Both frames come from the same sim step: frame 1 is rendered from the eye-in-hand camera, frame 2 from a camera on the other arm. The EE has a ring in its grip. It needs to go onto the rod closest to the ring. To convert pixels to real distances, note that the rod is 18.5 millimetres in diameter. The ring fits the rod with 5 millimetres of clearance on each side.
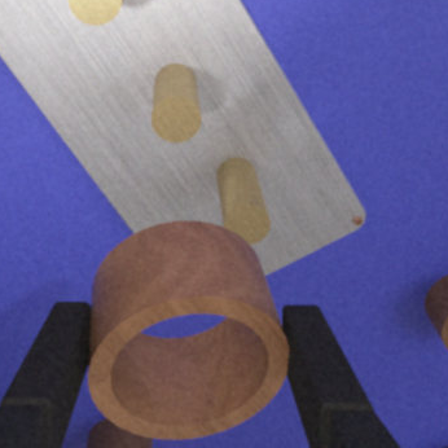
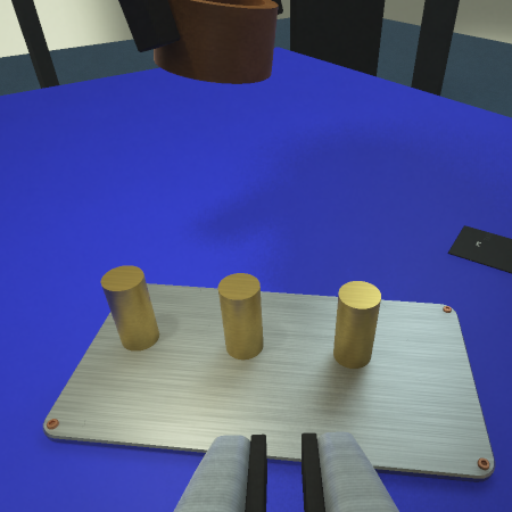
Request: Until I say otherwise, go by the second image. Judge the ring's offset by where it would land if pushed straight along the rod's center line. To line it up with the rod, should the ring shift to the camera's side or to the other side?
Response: the camera's side
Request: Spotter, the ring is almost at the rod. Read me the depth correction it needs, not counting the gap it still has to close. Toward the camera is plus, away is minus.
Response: +1.2 mm
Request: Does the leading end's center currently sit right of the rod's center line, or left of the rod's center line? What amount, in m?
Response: 0.0012 m left
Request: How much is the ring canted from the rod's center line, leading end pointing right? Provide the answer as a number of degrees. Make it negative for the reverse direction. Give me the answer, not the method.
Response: -8
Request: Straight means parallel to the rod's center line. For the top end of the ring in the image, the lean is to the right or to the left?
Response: right
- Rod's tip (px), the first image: (176, 120)
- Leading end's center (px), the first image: (178, 289)
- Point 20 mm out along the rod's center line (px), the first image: (176, 145)
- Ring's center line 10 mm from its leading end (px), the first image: (184, 328)
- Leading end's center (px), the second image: (214, 66)
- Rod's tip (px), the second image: (239, 286)
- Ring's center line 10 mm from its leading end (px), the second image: (215, 31)
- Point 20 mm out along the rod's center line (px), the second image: (235, 248)
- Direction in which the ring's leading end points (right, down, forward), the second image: [-0.14, 0.78, 0.61]
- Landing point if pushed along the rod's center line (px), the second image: (236, 284)
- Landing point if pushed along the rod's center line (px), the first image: (176, 115)
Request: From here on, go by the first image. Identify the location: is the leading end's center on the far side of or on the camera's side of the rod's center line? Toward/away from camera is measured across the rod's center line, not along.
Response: Camera's side
